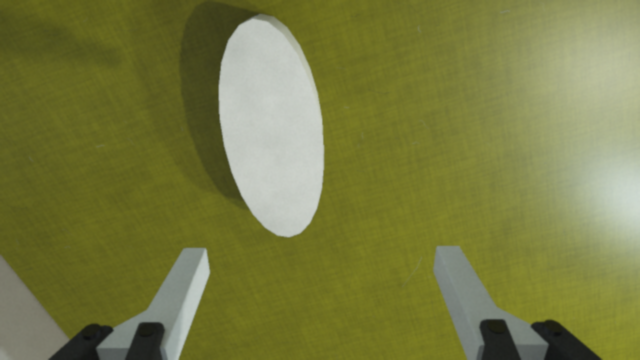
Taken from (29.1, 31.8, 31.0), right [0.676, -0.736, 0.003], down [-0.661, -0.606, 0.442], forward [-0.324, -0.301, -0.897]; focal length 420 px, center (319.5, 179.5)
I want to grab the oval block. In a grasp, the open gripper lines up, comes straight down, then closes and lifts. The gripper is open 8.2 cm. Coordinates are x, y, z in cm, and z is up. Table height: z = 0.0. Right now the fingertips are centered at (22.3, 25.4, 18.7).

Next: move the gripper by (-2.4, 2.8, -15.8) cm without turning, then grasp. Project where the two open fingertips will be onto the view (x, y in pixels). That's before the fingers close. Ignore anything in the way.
(208, 120) and (326, 119)

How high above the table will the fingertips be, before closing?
2.8 cm

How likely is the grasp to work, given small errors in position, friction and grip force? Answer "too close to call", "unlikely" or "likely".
likely
